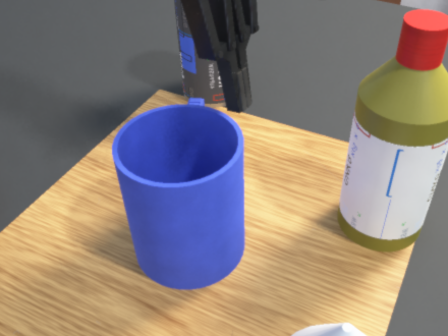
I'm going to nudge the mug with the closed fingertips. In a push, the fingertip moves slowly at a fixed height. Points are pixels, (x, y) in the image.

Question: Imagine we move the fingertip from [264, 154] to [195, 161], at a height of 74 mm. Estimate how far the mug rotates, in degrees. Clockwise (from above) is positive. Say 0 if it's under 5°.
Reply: -13
